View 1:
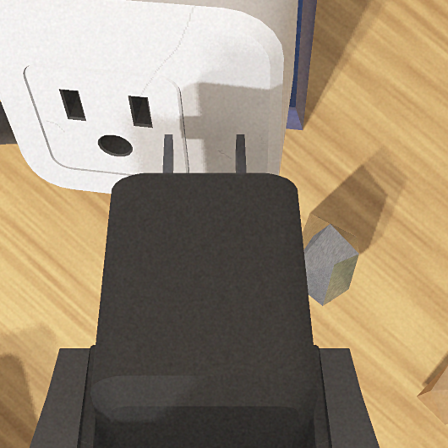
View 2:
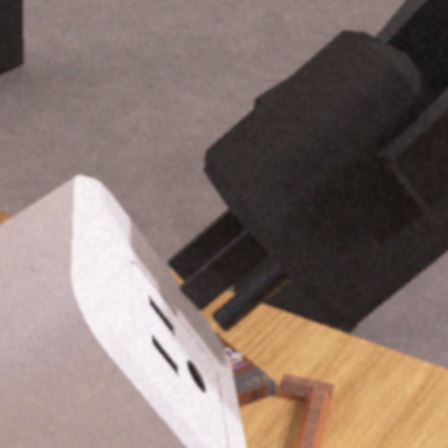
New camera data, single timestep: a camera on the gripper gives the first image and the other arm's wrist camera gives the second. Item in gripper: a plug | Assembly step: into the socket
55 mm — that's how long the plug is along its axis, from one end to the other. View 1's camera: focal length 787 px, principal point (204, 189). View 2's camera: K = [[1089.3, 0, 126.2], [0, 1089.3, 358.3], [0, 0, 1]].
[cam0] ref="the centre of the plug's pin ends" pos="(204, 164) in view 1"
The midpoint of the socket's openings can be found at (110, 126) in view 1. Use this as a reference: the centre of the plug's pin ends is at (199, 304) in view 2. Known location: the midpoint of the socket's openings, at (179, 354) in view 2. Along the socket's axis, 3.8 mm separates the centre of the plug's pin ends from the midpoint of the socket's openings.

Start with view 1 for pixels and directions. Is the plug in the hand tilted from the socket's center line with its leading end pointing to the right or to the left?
left
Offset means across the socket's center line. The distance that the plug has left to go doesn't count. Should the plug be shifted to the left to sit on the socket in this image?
Yes
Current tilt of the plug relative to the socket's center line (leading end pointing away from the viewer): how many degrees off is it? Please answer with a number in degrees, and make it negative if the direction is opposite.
8
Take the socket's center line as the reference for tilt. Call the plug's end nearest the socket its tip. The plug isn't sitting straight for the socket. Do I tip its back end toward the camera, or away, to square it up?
Away
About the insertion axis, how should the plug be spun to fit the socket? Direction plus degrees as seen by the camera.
CCW 2°
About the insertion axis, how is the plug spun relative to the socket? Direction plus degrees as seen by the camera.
CW 2°
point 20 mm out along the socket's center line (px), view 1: (83, 215)
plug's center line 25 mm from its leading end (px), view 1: (204, 276)
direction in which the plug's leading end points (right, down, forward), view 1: [0.00, -0.76, 0.65]
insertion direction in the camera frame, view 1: [0.17, -0.81, 0.56]
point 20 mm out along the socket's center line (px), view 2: (276, 299)
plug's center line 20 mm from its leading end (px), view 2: (280, 236)
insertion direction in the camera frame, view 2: [-0.83, 0.47, 0.30]
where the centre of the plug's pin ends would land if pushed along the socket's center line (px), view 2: (183, 313)
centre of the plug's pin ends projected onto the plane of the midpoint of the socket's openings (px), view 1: (207, 148)
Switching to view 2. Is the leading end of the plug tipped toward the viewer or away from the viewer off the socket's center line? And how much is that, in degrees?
5° toward
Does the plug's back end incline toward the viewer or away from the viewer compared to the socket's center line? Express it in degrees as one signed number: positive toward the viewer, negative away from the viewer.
-5
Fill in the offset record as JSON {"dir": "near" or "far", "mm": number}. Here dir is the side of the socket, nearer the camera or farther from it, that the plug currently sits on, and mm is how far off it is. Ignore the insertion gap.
{"dir": "far", "mm": 17.6}
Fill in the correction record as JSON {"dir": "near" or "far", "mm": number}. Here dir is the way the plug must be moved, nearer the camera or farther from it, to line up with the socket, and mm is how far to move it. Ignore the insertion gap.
{"dir": "near", "mm": 17.6}
